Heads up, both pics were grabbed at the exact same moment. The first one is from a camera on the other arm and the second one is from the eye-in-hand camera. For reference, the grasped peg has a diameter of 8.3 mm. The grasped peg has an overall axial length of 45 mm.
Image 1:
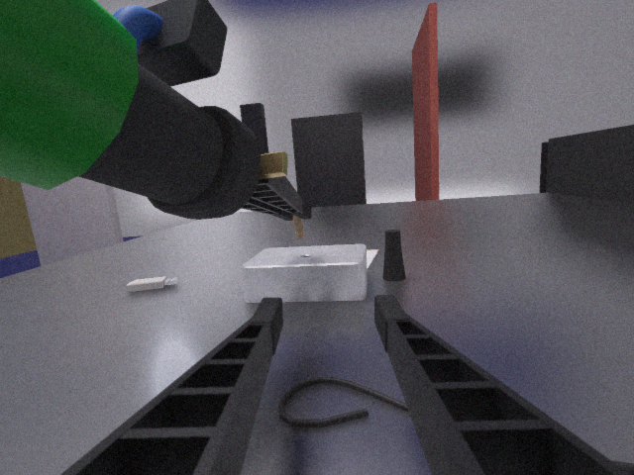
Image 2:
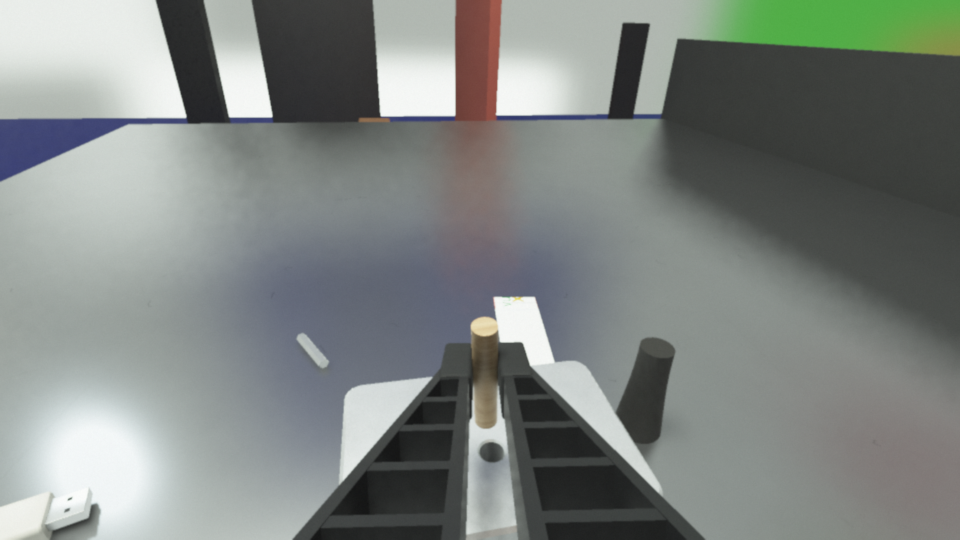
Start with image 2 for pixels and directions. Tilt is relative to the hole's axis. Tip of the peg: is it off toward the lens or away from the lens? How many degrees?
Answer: Away from the lens, 7°
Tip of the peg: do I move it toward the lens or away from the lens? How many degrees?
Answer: Toward the lens, 7°
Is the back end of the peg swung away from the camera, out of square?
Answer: No
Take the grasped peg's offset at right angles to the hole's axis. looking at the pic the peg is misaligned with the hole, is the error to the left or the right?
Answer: to the left
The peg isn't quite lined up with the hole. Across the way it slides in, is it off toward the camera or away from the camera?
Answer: toward
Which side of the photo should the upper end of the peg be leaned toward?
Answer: The right.
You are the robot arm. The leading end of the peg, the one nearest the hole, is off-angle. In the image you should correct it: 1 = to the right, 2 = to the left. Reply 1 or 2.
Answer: 2
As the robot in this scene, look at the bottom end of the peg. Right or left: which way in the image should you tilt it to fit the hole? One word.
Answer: left
